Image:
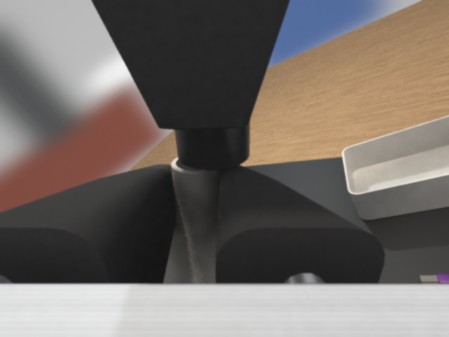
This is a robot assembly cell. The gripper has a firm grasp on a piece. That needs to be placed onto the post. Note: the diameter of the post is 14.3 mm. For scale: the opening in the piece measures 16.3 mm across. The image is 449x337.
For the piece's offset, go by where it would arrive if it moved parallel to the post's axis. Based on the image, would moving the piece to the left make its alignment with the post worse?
No
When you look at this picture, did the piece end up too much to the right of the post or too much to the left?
right
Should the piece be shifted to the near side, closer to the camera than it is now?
No
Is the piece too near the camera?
Yes
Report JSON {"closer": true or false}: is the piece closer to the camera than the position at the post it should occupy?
{"closer": true}
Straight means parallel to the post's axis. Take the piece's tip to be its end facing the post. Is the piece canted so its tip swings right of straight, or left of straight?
Right
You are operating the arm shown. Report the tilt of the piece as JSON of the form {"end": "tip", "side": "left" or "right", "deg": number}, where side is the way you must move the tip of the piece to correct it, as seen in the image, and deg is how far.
{"end": "tip", "side": "left", "deg": 2}
